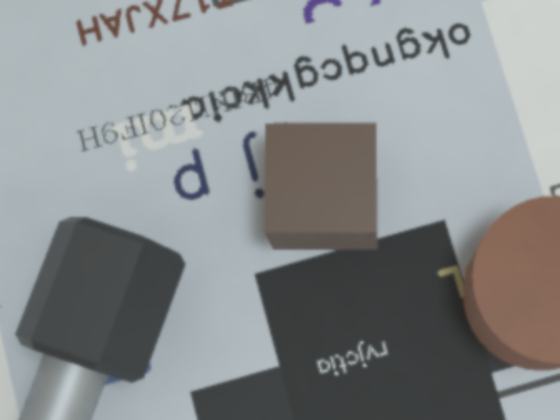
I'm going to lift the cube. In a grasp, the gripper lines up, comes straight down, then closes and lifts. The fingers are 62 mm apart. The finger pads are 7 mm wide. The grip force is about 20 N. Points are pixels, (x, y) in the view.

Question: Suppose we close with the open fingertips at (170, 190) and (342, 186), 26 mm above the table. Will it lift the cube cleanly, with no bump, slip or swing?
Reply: No.
